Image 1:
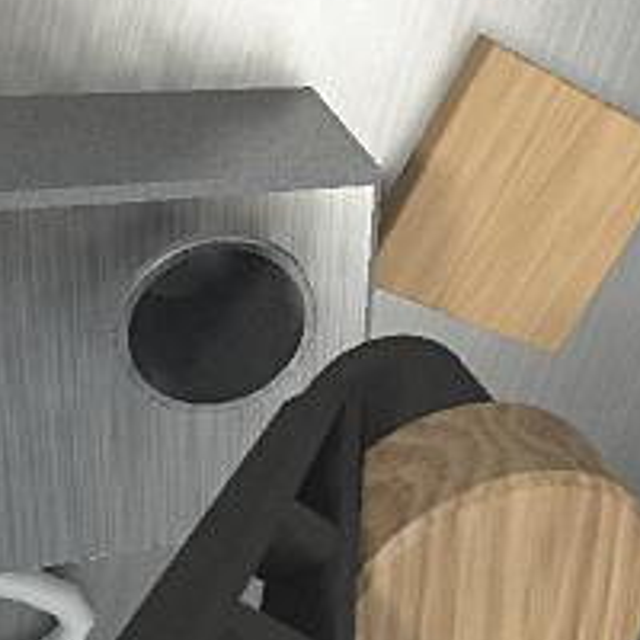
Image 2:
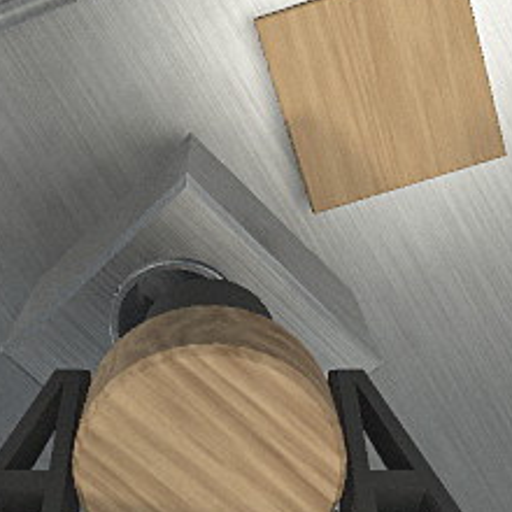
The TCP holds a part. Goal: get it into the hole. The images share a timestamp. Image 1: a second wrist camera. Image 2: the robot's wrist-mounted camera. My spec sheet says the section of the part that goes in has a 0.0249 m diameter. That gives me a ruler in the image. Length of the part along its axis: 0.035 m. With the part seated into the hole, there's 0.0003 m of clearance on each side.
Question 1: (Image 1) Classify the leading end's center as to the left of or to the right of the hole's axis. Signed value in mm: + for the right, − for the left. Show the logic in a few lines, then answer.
Leading end at (384, 418), hole at (219, 329)
Gap along the axis ≈ 32.4 mm
Pushed straight in, it lands at (315, 293)
Its miss has a component of 102.0 px to the right
Scale that way ≈ 7.02 px/mm
Offset = 102.0 / 7.02 = 14.5 mm
So: +14.5
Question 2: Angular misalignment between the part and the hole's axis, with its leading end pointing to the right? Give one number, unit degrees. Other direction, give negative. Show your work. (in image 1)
Leading end at (384, 418)
30 mm back along its center line: (482, 593)
If it were straight, that would be at (481, 592)
The difference has a component of 0.8 px to the right
At about 10.36 px/mm, that's 0.8 / 10.36 = 0.1 mm
Its rear end leans asin(0.1 / 30) = 0° that way
So: 0
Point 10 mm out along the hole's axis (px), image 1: (233, 365)
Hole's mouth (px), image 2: (176, 324)
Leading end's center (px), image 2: (208, 341)
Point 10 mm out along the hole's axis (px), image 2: (174, 346)
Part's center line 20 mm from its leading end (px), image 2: (209, 406)
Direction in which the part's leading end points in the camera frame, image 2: [-0.01, -0.25, 0.97]
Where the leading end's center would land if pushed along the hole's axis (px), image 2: (208, 268)
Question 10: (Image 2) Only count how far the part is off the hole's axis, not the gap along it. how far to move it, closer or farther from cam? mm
farther, 13.2 mm
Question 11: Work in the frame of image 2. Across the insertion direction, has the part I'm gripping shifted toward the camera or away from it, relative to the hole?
It has shifted toward the camera.
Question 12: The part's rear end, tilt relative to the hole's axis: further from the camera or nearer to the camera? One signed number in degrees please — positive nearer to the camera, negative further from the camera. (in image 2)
0
